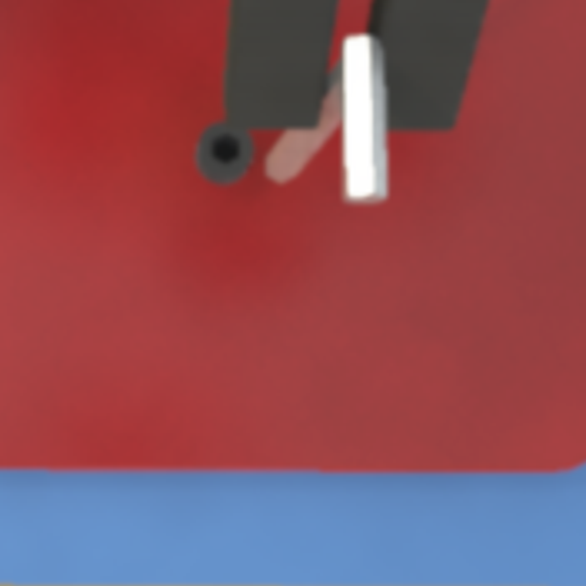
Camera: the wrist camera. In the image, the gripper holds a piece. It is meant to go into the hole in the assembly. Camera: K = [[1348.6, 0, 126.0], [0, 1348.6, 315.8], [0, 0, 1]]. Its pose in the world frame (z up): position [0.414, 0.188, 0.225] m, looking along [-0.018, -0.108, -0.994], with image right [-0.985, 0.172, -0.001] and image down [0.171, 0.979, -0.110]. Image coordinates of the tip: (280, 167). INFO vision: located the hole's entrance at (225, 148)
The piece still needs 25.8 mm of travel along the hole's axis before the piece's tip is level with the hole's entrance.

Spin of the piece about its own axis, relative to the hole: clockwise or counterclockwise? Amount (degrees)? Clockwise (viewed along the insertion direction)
Hard to tell from this view: somewhere between 9° clockwise and 20° counterclockwise. A closer look or another angle would help.

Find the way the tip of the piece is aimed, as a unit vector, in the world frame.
[0.10, 0.03, -0.99]

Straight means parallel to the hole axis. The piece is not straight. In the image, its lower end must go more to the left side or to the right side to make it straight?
right

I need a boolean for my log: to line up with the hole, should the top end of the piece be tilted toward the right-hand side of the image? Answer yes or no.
no

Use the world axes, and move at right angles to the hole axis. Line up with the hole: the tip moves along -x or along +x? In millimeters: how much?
3.0 mm +x

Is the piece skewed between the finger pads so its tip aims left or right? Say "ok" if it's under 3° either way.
Left

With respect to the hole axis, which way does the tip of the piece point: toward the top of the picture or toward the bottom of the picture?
Down

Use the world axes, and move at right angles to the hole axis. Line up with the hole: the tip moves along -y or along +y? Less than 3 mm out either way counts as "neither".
-y

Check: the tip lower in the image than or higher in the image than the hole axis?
Lower

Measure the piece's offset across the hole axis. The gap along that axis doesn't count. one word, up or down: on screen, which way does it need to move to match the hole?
up

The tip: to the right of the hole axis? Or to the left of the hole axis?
Right

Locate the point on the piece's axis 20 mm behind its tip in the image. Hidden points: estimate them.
(320, 116)

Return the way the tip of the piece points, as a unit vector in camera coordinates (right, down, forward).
[-0.09, 0.15, 0.98]

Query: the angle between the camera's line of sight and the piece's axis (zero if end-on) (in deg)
19

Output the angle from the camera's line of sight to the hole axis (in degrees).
14

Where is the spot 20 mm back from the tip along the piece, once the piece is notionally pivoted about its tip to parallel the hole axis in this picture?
(302, 124)

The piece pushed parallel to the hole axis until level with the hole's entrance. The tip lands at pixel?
(259, 209)
